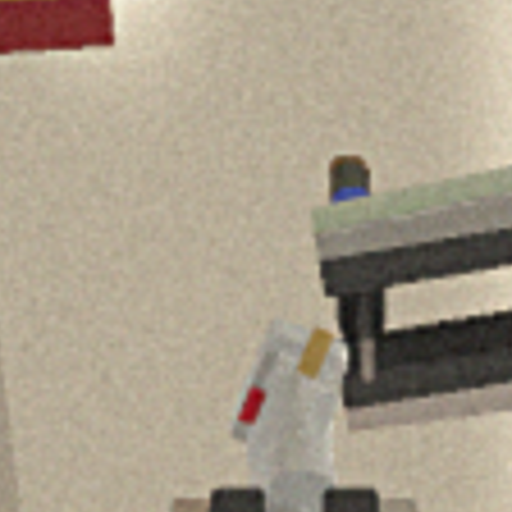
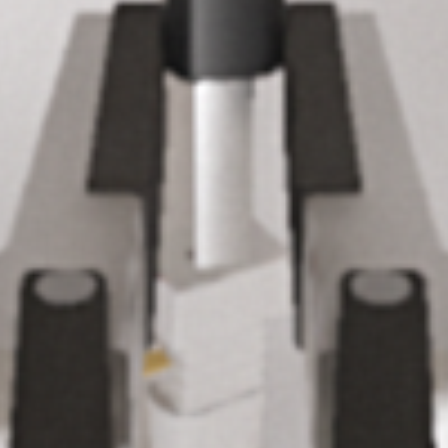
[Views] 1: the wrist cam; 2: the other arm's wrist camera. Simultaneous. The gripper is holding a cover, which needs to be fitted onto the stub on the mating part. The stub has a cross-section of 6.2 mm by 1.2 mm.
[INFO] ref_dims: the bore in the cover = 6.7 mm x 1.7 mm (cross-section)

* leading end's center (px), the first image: [288, 379]
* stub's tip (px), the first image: [367, 360]
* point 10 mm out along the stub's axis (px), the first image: [370, 386]
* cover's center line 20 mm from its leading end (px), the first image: [290, 430]
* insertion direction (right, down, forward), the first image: [-0.01, -0.30, 0.95]
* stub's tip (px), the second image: [223, 261]
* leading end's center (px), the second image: [211, 248]
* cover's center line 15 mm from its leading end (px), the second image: [208, 355]
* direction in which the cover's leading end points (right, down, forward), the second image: [0.03, -0.95, -0.31]
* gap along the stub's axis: 6 mm
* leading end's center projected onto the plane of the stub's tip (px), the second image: [211, 203]
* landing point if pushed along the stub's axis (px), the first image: [288, 364]
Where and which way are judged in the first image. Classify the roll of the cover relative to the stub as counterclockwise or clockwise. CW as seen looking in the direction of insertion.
clockwise
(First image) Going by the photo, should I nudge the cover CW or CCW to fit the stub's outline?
Nudge it 22° CCW.
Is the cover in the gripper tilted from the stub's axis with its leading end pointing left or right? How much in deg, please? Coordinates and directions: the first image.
1 deg left
